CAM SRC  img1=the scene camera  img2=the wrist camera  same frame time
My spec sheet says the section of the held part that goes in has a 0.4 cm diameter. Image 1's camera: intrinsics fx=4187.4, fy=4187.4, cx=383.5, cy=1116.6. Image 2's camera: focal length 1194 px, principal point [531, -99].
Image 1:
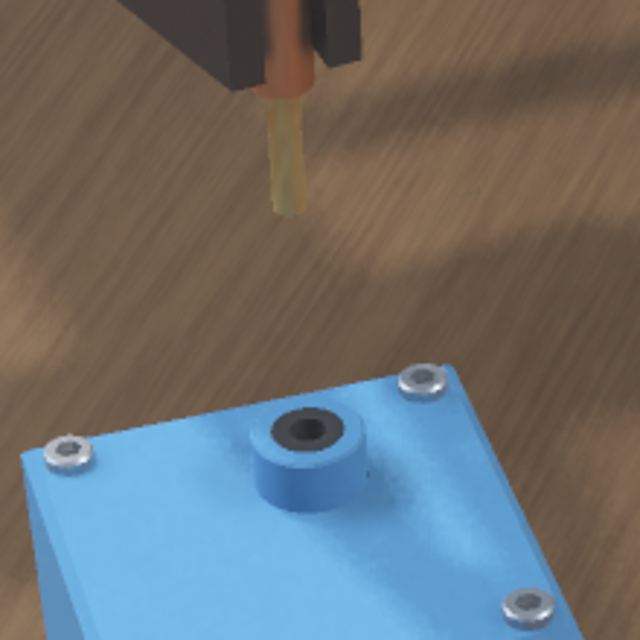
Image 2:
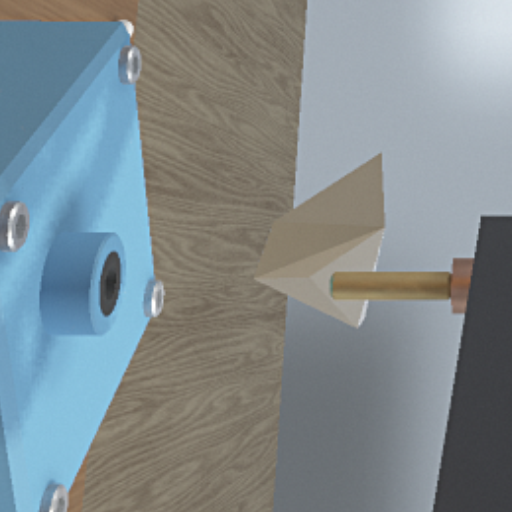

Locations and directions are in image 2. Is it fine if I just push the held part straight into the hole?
Yes. It's lined up and straight, so push it straight in.
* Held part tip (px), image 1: [290, 211]
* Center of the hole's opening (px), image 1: [307, 430]
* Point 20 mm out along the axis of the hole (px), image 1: [297, 297]
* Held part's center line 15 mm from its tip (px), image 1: [283, 102]
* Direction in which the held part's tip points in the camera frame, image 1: [0.04, 0.69, 0.72]
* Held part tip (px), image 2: [331, 285]
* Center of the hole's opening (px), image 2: [110, 283]
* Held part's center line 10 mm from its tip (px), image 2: [398, 285]
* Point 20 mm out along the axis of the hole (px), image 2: [246, 284]
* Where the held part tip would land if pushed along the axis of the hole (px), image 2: [110, 283]
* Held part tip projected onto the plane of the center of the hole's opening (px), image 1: [307, 430]
